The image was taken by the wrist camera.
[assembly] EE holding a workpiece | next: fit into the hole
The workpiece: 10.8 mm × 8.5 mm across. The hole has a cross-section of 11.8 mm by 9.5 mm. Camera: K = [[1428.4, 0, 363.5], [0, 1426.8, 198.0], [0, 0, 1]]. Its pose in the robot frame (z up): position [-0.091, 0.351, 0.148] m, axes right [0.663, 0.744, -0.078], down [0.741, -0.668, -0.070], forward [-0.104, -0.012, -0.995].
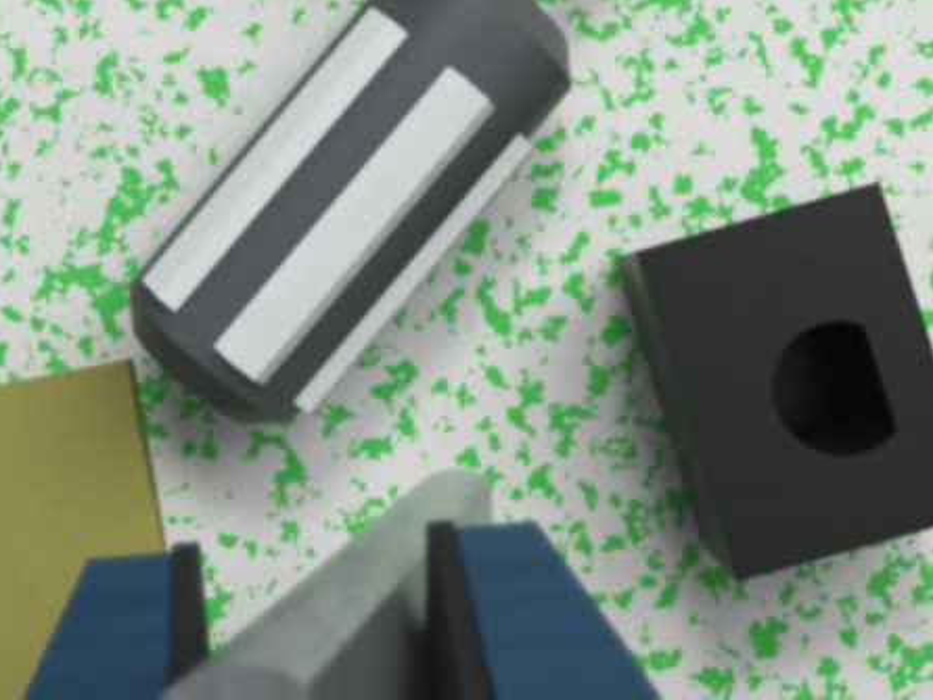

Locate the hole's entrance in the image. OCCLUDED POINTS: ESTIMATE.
(841, 388)
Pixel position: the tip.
(458, 531)
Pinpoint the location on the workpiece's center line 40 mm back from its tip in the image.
(356, 654)
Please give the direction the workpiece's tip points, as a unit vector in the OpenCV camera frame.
[0.22, 0.05, 0.98]
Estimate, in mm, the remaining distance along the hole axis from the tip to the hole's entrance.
Unclear when looking along the axis: roughly 0 to 6 mm. A look from the side would help.
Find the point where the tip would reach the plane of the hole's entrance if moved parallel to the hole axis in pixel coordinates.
(459, 525)
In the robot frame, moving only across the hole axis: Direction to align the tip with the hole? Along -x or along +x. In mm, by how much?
+x, 13.0 mm
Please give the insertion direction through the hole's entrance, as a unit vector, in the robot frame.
[0.00, 0.00, -1.00]
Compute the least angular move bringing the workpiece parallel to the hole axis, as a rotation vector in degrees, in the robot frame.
[-7, 4, 0]
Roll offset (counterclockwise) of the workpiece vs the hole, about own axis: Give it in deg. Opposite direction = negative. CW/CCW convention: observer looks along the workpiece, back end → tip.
-12
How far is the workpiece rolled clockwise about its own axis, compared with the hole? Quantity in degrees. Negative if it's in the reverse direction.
12
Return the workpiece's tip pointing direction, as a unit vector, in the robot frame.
[0.08, 0.12, -0.99]
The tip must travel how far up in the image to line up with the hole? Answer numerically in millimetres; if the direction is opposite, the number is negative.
12.2
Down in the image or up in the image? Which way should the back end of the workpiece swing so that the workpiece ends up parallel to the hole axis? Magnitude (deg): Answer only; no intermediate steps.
Up, 1 deg
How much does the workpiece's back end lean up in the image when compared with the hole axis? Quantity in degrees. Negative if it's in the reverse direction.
-1
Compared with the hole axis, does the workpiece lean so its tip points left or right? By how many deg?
Right, 8 deg
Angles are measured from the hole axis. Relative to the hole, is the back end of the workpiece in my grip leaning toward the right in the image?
No
